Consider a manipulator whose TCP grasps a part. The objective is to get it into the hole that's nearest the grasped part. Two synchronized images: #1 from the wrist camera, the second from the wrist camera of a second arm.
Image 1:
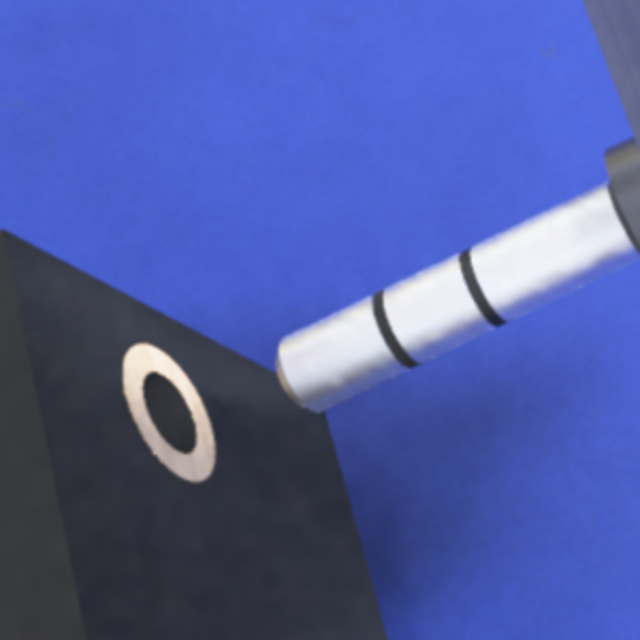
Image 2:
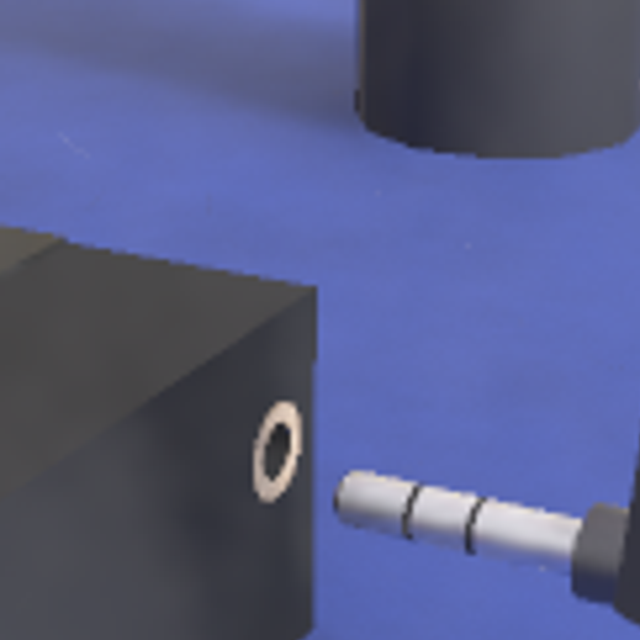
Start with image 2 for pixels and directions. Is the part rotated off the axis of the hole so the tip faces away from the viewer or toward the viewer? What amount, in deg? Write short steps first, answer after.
If it were straight, the part would be seen about 66° from end-on
It's seen about 66° from end-on
Its back end leans 66 - 66 = 0°
Final answer: 0°

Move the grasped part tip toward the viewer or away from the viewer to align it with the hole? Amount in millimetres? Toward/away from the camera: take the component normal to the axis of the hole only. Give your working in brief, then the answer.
Image 2: tip at (342, 496), hole at (276, 451)
Image 1: tip at (291, 379), hole at (169, 412)
Let g be the gap along the axis, d the offset away from image 2's camera, and s the offset downward in image 2
s ≈ 3.4 mm
In image 2 it looks 8.3 mm out along the axis: 0.9 g + 0.43 d = 8.3
In image 1 it looks 1.8 mm across the axis (down is positive): -0.56 d + 0.83 s = 1.8
Solving: g = 8.4 mm, d = 1.8 mm
Final answer: toward, 1.8 mm
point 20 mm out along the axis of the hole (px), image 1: (401, 301)
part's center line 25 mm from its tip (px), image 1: (579, 241)
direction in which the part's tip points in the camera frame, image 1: [-0.90, 0.42, 0.11]
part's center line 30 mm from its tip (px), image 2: (589, 551)
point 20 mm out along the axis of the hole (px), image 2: (436, 485)
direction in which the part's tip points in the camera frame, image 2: [-0.89, -0.19, 0.42]
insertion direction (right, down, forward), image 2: [-0.89, -0.19, 0.42]
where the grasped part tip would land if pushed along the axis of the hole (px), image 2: (276, 481)
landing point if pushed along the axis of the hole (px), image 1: (198, 425)
